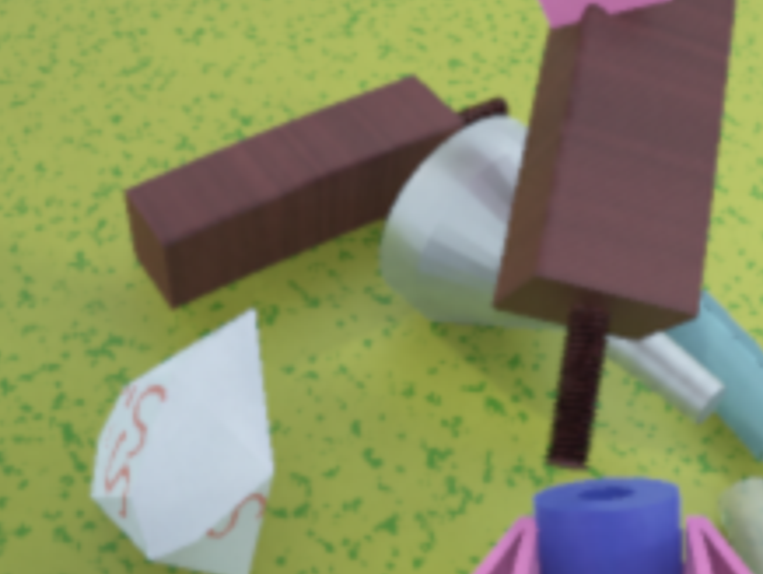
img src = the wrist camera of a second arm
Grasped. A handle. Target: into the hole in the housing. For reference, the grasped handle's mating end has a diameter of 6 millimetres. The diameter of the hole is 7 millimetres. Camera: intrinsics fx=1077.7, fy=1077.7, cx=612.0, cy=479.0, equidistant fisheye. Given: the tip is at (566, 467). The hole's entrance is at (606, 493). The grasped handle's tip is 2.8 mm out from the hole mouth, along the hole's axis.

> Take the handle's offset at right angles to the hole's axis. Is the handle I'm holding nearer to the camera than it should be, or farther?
It's farther than it should be.
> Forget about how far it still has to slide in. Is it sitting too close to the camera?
No
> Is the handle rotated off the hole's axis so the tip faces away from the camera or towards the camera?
Towards
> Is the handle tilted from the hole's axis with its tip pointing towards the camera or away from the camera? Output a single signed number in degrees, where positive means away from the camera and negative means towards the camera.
-17
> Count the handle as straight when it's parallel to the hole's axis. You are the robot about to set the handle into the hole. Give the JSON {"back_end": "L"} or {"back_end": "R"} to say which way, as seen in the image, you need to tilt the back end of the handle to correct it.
{"back_end": "L"}
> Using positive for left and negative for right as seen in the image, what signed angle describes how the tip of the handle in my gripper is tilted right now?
13°
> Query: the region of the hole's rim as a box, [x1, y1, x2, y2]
[577, 487, 634, 500]
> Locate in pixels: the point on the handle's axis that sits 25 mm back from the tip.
(596, 276)
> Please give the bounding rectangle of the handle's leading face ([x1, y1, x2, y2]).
[543, 463, 588, 471]
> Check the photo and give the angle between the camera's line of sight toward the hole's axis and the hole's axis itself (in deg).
77
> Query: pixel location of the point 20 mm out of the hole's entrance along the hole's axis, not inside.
(594, 329)
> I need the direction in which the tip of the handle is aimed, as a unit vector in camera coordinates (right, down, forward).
[-0.15, 0.98, -0.09]
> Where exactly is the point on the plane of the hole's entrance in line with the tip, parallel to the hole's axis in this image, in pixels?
(567, 488)
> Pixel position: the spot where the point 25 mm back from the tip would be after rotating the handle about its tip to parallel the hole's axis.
(551, 267)
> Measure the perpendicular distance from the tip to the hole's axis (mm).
6.4
